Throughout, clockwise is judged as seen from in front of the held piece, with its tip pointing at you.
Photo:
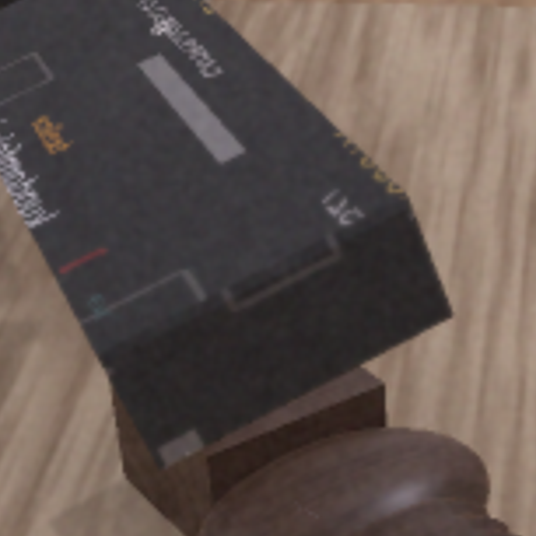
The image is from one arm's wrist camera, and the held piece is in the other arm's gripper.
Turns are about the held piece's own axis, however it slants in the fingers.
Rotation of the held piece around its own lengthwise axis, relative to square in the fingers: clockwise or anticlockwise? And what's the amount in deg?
Clockwise, 13 degrees
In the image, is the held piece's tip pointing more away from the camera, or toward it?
Toward
